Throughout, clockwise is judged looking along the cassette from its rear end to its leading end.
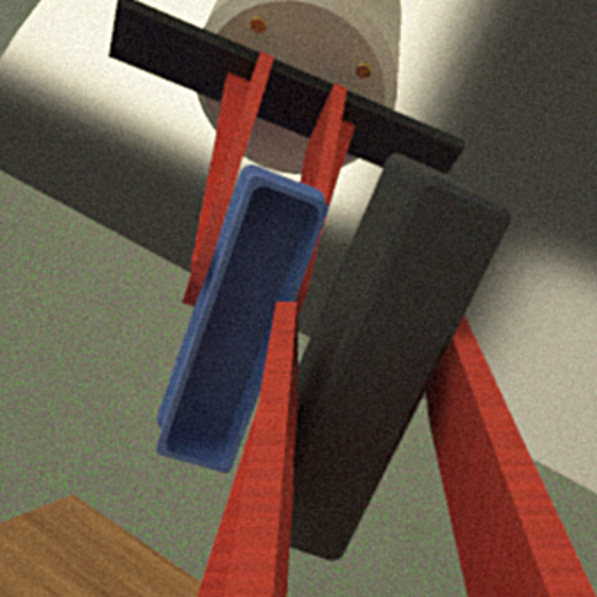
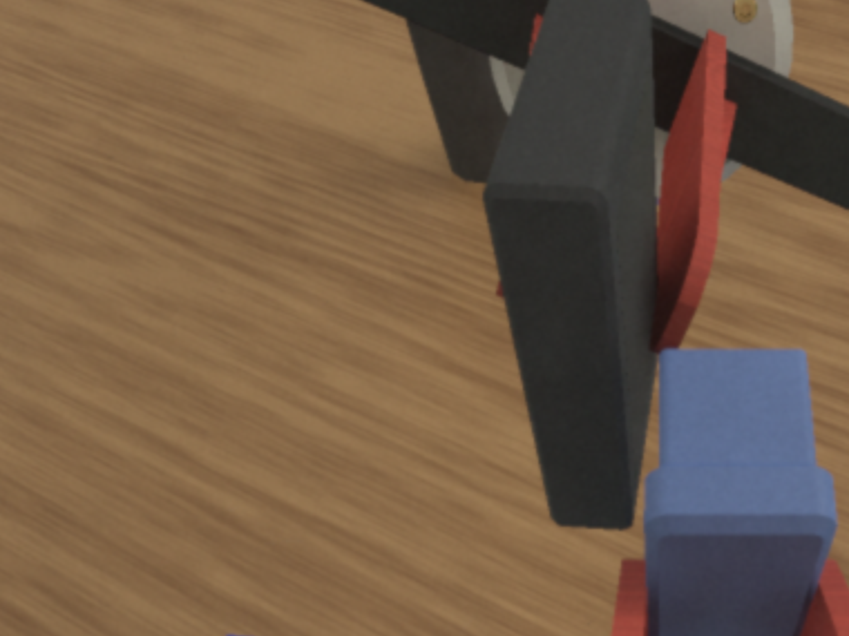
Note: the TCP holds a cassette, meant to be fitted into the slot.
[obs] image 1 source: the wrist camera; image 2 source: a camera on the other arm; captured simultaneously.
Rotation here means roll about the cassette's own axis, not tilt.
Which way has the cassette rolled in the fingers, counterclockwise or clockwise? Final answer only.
Clockwise

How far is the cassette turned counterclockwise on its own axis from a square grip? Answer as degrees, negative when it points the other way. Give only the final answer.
-22
